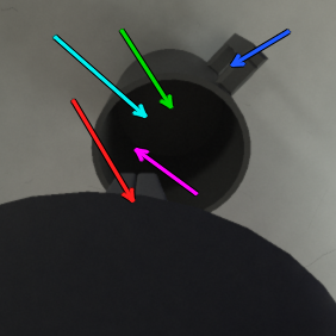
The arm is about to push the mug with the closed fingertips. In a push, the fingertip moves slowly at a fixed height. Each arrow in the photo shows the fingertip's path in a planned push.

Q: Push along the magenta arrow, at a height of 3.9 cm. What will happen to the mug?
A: It slides, and turns clockwise by about 35° (seen from above).
